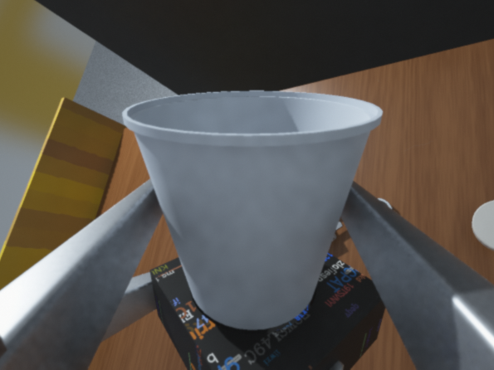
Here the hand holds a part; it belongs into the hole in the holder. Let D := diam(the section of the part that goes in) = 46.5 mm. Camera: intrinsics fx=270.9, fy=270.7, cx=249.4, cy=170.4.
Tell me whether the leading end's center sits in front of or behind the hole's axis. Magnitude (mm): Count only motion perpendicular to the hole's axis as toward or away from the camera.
In front, 5.4 mm
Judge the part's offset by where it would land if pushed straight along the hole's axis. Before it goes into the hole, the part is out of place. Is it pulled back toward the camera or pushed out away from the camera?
Pulled back
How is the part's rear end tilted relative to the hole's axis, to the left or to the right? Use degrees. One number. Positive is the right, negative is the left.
-1
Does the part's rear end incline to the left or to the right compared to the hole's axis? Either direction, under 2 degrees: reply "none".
none
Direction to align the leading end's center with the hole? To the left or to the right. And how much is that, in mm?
Right, 0.2 mm
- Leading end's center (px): (252, 273)
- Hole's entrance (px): (253, 275)
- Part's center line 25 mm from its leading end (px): (252, 217)
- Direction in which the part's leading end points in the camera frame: [0.01, 0.92, 0.38]
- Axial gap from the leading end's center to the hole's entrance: 6.4 mm
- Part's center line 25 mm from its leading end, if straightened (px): (253, 217)
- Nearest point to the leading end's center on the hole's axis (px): (253, 263)
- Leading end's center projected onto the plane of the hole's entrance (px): (252, 285)
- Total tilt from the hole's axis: 1 degree
